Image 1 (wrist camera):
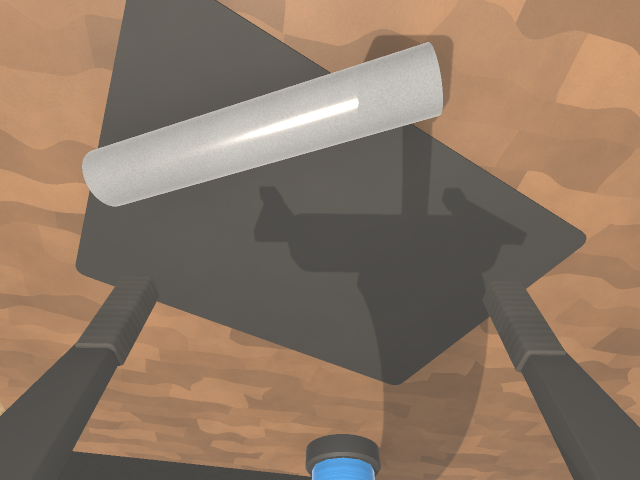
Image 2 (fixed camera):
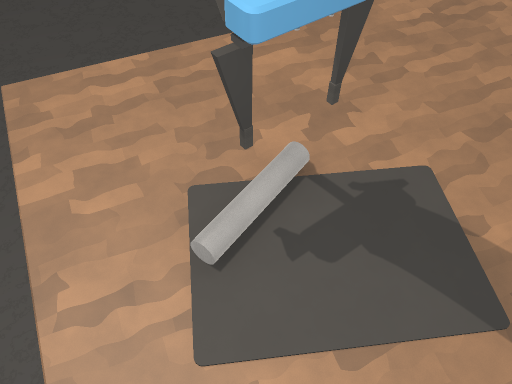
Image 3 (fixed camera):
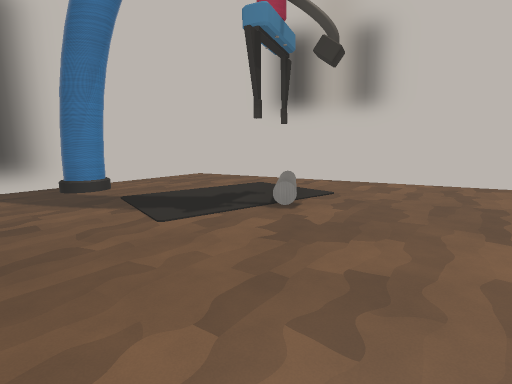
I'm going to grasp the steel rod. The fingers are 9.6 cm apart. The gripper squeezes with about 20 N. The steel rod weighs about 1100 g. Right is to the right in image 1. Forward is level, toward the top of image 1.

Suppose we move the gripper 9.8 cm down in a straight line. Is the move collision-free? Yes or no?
No
